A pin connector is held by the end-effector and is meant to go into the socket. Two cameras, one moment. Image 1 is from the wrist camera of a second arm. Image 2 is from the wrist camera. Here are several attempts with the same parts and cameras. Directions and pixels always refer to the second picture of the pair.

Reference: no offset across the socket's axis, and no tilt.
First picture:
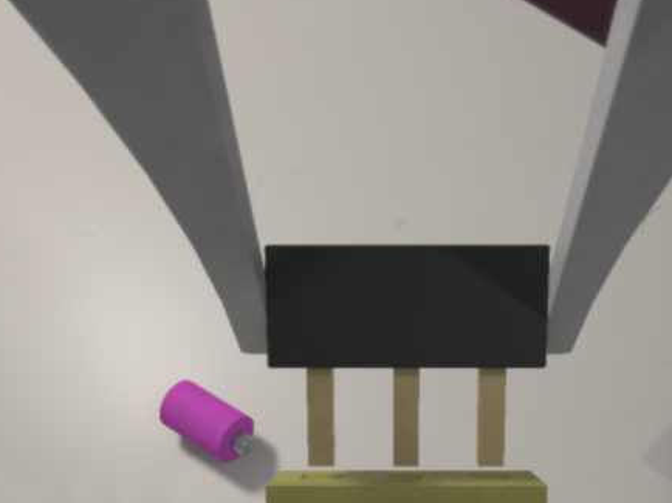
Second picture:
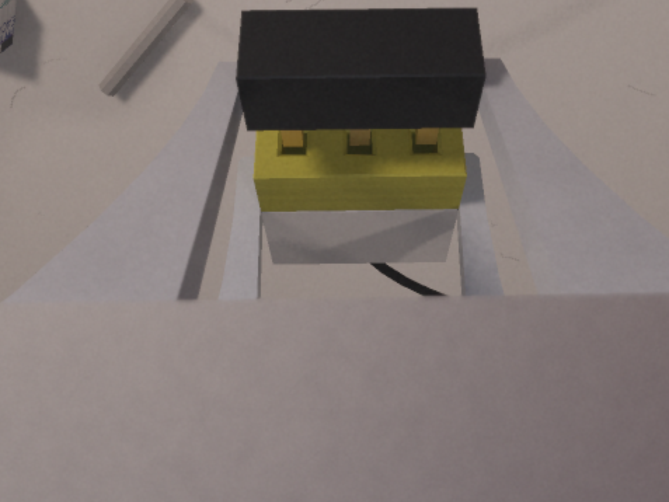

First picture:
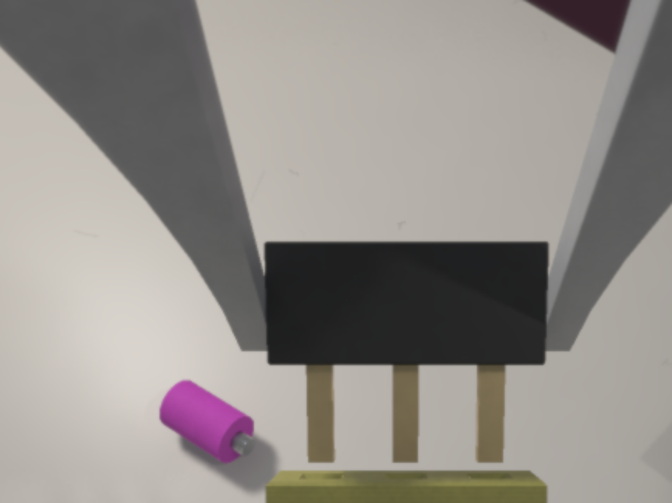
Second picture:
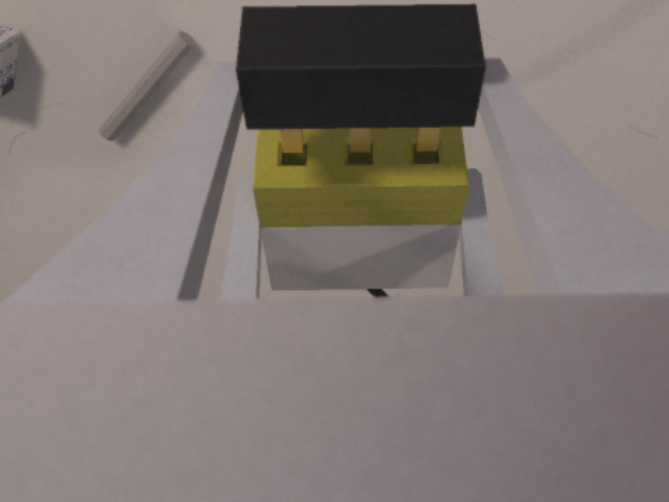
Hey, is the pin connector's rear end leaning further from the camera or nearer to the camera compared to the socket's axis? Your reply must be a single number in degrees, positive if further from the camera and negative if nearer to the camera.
0.0

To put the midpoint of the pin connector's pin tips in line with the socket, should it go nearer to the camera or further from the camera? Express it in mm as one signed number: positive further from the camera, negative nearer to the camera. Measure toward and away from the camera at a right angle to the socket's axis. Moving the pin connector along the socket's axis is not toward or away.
-0.4

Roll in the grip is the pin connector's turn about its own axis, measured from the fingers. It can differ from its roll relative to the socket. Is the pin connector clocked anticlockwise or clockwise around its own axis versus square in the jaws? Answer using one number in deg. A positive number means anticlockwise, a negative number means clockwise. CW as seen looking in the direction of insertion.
0.0

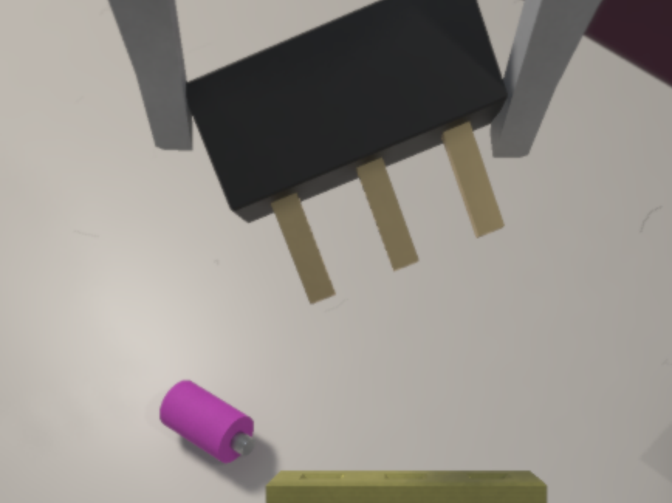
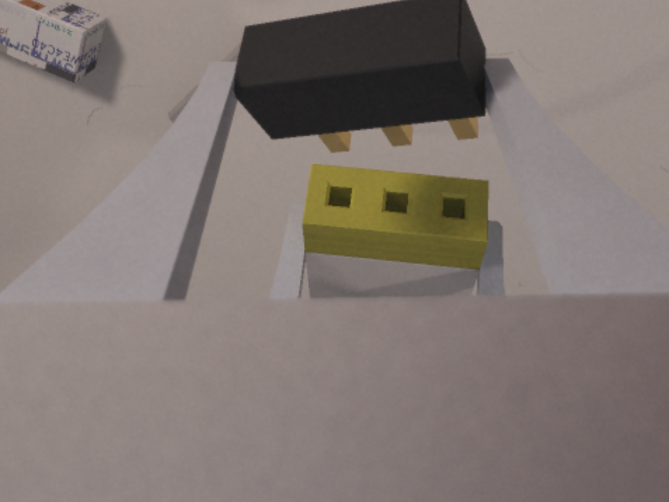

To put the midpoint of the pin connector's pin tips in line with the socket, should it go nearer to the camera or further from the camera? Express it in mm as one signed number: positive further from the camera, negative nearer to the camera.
2.4

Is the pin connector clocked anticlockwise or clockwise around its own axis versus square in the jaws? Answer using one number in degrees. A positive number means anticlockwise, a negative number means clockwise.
-7.1

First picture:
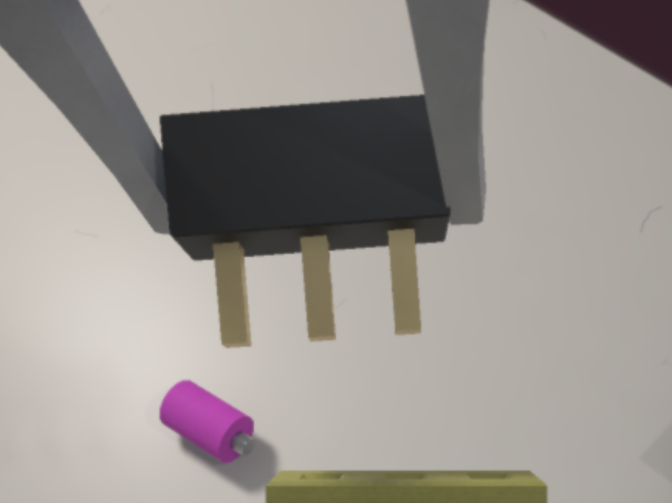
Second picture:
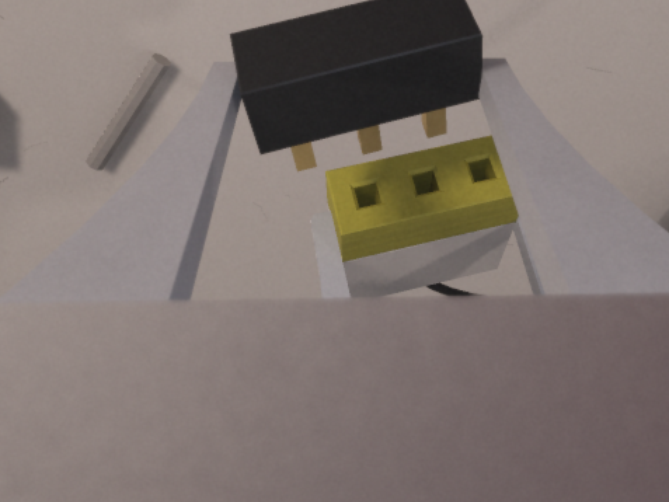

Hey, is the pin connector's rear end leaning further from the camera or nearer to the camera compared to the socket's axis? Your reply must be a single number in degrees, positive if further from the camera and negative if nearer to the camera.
5.7

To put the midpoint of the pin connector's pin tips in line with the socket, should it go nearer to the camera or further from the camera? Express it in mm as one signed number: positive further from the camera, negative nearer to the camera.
3.6

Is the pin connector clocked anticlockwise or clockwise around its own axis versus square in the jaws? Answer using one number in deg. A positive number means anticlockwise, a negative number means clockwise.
12.4

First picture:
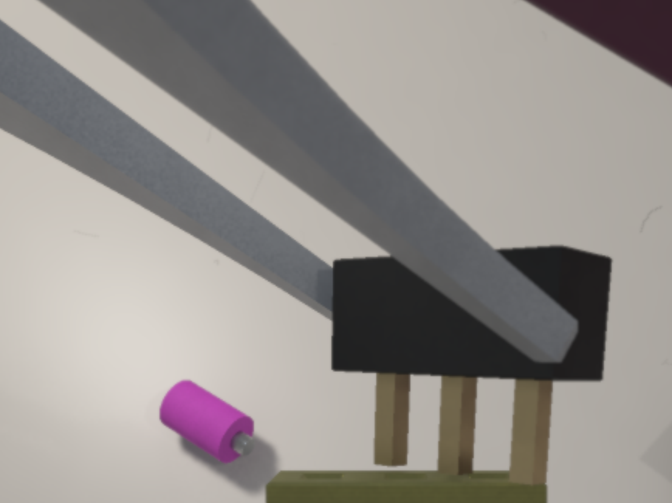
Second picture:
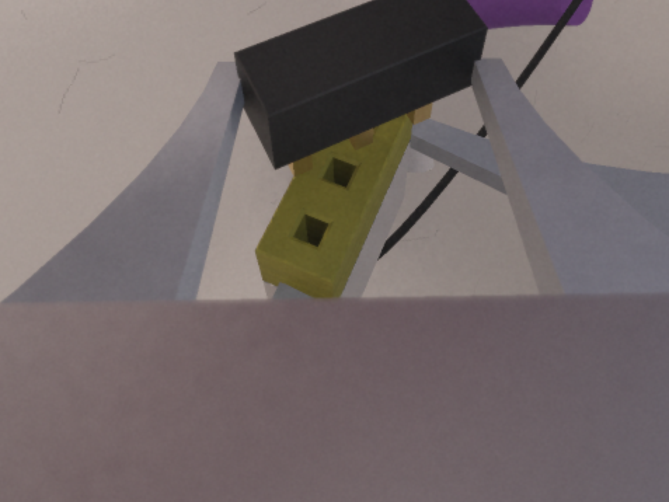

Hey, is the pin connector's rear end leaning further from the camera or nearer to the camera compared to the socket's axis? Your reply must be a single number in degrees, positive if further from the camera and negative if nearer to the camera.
1.8

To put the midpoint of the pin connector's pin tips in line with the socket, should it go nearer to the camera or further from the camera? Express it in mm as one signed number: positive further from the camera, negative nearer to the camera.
-6.0

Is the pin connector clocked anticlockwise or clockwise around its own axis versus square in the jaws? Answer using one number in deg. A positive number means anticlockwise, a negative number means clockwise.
26.1

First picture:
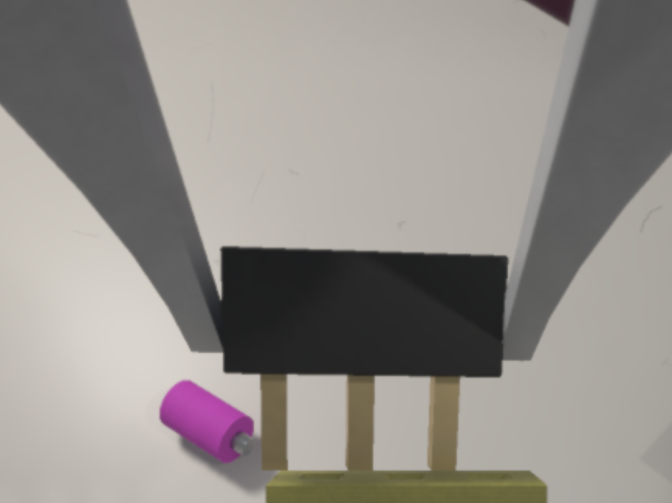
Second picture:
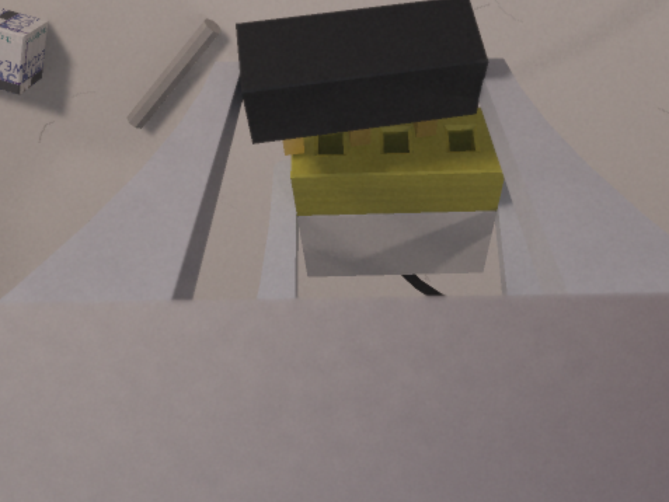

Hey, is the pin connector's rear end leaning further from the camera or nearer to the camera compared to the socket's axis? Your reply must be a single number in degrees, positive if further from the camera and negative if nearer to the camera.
-4.0

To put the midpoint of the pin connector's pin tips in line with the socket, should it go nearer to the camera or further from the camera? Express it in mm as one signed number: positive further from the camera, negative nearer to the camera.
0.0

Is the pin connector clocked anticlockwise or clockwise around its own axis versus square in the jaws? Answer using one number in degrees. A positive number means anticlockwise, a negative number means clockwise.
7.9
